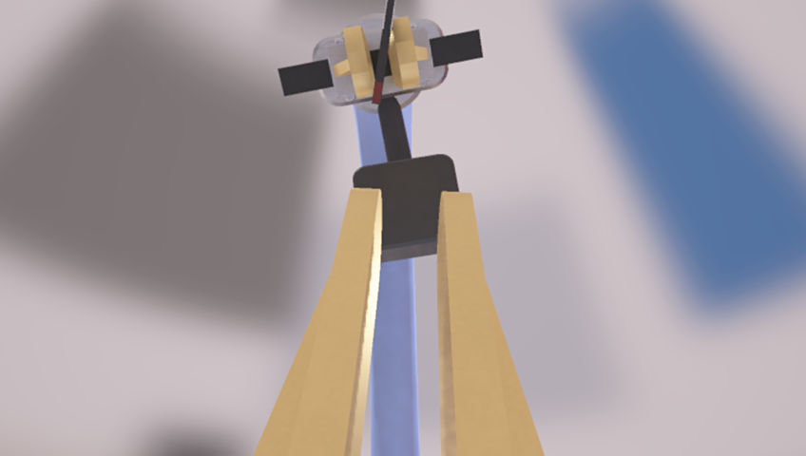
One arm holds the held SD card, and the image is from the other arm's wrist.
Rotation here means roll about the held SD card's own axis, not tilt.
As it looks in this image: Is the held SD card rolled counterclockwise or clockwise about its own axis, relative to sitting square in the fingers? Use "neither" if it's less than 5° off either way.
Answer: clockwise
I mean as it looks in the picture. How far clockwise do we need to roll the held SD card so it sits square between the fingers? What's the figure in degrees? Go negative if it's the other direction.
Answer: -20
